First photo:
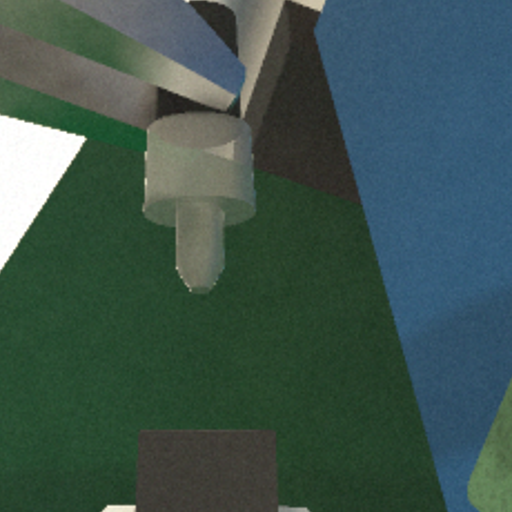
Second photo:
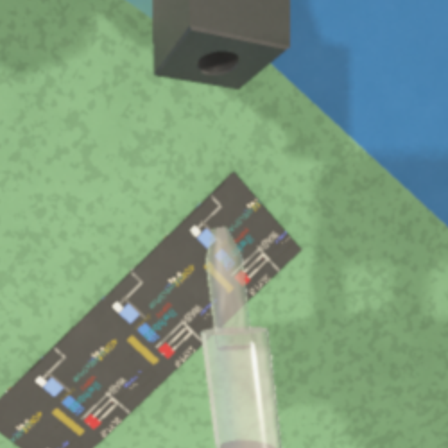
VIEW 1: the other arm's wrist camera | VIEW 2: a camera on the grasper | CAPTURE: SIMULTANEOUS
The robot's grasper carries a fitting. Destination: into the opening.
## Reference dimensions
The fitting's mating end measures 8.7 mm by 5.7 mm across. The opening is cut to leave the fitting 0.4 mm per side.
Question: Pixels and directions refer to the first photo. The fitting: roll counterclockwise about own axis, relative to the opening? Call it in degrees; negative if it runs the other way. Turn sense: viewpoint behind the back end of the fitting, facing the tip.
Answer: -0.7
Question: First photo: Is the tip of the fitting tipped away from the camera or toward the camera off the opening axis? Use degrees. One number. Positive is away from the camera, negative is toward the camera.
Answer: -6.7
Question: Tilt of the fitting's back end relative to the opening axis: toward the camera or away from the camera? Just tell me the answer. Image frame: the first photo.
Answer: Away
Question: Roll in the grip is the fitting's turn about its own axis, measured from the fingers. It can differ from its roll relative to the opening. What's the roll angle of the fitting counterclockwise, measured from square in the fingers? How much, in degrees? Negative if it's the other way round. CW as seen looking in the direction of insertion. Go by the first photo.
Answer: -25.9
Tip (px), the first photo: [200, 289]
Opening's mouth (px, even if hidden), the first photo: [207, 446]
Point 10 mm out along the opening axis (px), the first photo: [207, 387]
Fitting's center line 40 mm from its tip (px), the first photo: [198, 128]
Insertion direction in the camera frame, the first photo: [-0.01, 0.92, -0.39]
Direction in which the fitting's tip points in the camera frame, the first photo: [0.01, 0.87, -0.49]
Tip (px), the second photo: [220, 228]
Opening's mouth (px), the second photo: [218, 63]
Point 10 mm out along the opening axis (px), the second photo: [218, 123]
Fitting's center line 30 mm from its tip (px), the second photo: [241, 399]
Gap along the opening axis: 2.80 cm
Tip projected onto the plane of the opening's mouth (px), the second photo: [218, 60]
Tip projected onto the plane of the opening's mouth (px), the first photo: [198, 445]
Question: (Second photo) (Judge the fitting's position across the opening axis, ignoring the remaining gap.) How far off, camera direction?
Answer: 1.4 mm too close to the camera.
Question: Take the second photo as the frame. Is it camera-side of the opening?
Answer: Yes.
